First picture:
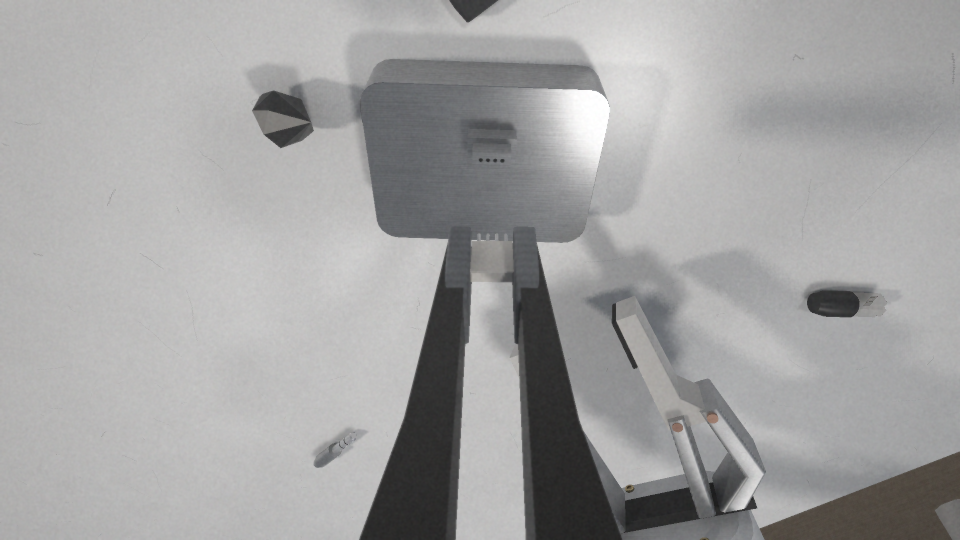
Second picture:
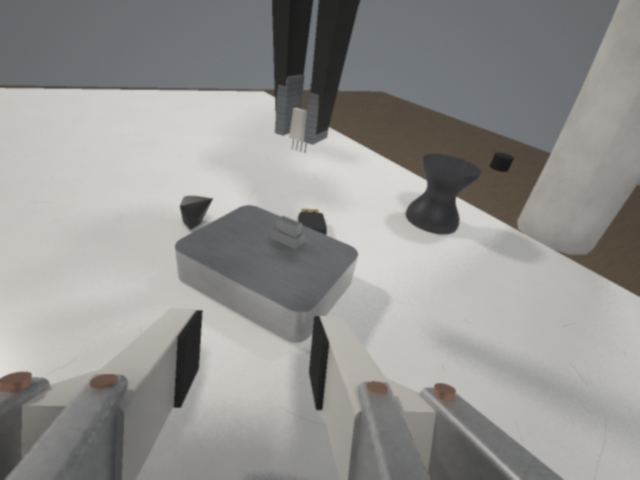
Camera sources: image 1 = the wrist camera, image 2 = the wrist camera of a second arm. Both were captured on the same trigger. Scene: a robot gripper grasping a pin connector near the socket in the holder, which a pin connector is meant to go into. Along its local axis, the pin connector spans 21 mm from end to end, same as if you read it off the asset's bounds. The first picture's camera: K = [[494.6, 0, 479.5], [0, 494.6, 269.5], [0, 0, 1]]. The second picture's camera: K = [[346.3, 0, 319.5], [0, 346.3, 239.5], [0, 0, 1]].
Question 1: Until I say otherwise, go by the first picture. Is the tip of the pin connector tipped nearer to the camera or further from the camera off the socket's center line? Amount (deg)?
7° further

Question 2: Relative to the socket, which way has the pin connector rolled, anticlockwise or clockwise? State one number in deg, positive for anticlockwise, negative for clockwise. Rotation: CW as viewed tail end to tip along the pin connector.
2

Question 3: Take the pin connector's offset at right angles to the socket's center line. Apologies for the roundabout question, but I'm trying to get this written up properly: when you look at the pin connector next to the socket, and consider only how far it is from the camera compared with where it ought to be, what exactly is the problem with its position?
It's too close to the camera

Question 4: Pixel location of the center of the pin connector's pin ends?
(492, 234)

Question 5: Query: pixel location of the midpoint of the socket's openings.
(491, 160)

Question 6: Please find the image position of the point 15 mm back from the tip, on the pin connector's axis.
(492, 265)

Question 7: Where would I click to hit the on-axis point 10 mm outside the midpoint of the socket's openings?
(491, 176)

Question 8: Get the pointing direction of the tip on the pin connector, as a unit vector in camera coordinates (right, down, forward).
[0.03, -0.59, 0.81]

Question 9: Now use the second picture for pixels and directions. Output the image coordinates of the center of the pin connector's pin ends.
(298, 151)

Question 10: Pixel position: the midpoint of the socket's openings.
(289, 221)

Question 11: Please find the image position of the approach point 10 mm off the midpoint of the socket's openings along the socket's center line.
(291, 206)

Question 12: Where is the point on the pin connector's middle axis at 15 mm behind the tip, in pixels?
(303, 121)

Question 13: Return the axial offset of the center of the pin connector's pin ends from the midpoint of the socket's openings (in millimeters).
42.6

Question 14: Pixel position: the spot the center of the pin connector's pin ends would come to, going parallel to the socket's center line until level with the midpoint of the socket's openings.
(290, 221)

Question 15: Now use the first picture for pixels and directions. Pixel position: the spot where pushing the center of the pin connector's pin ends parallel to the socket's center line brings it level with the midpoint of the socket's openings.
(492, 158)
